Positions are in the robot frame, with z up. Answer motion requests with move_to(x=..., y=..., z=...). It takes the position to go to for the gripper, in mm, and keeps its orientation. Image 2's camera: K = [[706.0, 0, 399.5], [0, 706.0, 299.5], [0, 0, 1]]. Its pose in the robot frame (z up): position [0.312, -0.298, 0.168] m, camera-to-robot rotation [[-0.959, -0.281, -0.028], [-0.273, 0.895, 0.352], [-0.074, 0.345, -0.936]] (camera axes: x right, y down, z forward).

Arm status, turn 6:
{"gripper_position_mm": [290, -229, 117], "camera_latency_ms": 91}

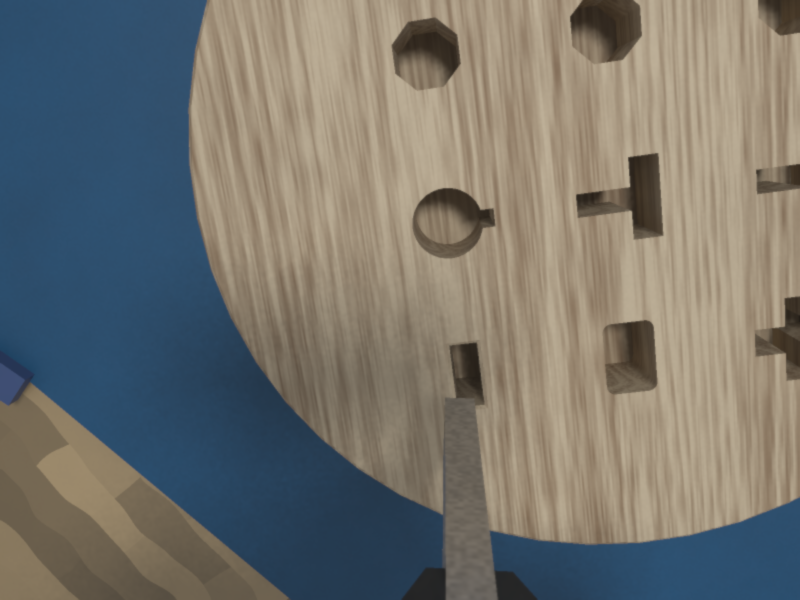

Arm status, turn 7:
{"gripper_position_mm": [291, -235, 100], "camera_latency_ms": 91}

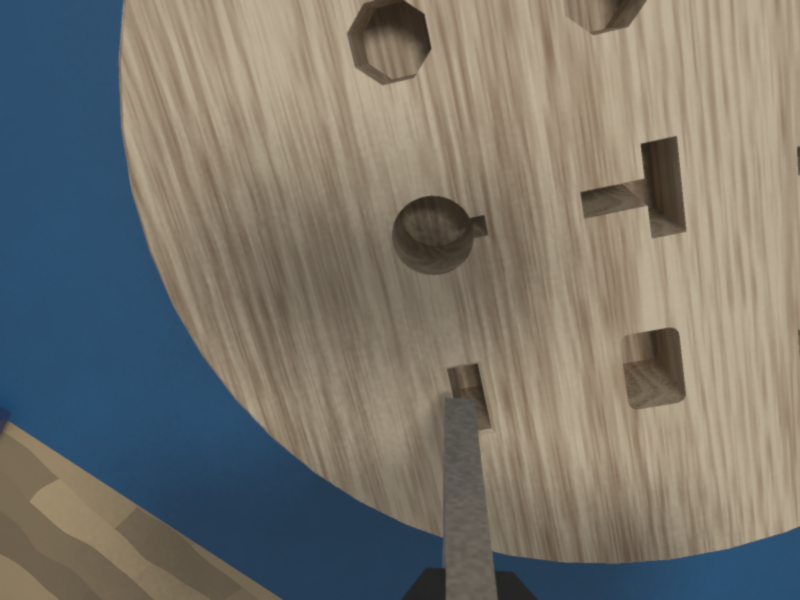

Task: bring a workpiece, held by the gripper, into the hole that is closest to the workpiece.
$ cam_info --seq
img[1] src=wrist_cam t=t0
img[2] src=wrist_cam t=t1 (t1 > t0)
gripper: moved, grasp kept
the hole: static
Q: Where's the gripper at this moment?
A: [291, -235, 100]
